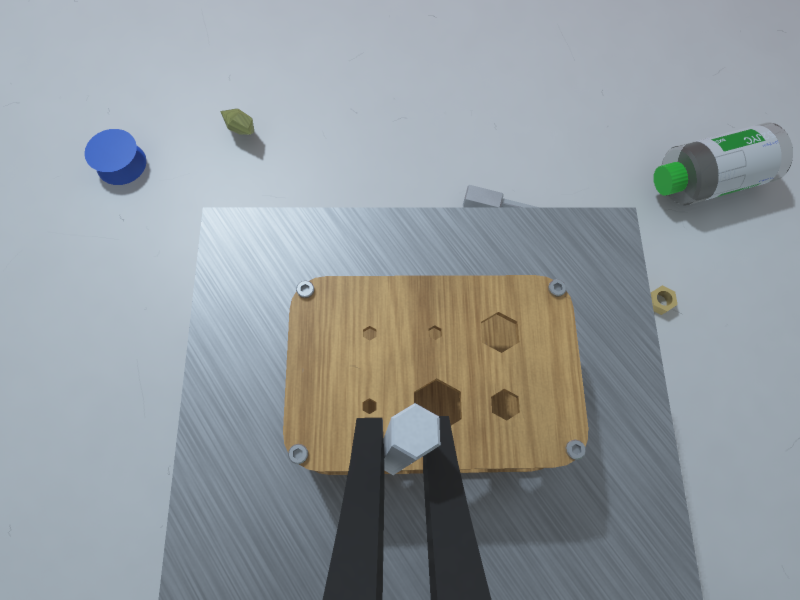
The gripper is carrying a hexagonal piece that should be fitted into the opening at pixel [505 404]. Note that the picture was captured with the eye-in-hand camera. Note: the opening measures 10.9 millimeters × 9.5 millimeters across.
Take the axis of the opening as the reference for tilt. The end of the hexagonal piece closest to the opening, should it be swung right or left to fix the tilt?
It should be swung right.

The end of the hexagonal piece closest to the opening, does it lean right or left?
It leans left.

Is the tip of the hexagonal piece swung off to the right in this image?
No.

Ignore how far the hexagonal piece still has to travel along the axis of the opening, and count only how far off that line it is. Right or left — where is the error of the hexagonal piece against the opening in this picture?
Left

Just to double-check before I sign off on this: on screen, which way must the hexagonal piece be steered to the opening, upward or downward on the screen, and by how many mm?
Upward, 19.1 mm
